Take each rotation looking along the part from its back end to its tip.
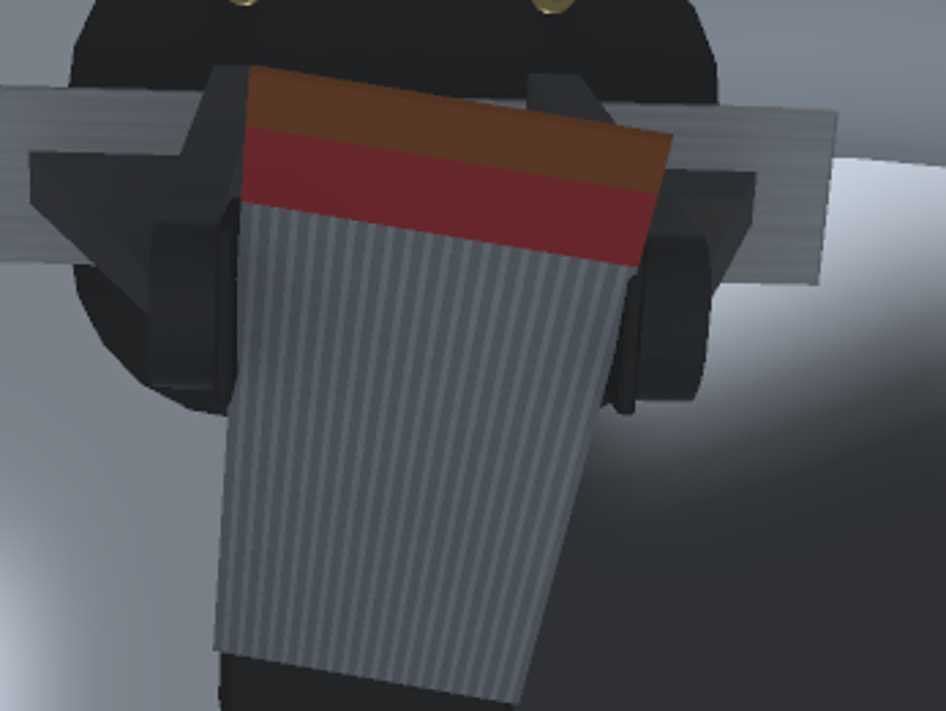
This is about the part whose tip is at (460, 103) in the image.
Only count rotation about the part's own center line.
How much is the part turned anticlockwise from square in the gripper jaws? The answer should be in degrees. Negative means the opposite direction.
8
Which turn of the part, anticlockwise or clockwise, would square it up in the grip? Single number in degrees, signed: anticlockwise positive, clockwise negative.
-8
